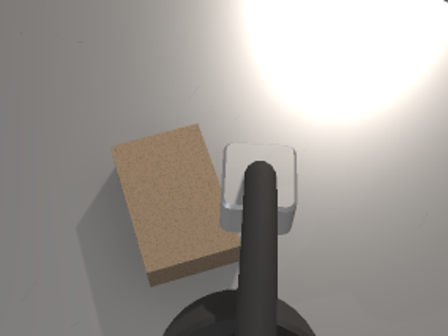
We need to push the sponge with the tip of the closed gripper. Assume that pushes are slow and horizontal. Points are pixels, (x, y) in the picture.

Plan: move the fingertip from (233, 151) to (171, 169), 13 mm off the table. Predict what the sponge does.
It slides, and turns counterclockwise by about 30° (seen from above).
